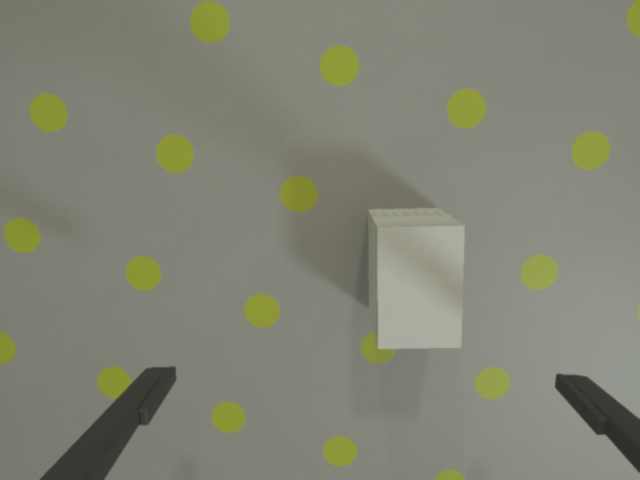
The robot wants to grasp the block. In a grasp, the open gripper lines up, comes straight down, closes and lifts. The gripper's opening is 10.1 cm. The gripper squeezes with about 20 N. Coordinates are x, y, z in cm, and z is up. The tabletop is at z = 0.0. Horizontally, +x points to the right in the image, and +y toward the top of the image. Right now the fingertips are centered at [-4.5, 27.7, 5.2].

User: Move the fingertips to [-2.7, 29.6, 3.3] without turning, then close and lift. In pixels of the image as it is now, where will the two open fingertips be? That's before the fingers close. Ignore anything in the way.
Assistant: [251, 285] and [596, 290]

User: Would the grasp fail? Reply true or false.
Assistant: false

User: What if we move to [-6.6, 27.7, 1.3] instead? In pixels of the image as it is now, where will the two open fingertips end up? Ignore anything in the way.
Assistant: [148, 322] and [445, 327]
